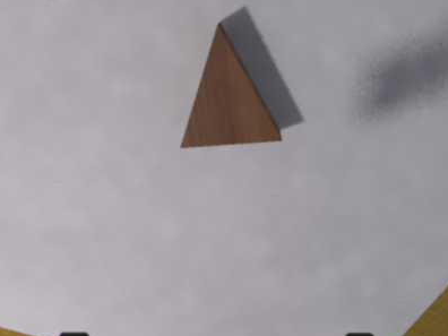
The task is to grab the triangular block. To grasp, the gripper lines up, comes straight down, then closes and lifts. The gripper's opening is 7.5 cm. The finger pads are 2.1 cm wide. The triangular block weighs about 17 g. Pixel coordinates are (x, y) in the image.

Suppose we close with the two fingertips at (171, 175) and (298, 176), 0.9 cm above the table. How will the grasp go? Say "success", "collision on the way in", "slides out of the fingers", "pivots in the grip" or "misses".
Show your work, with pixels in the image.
Way in: clear.
Between the pads: nothing. They close 1.0 cm to the side of it.
Answer: misses
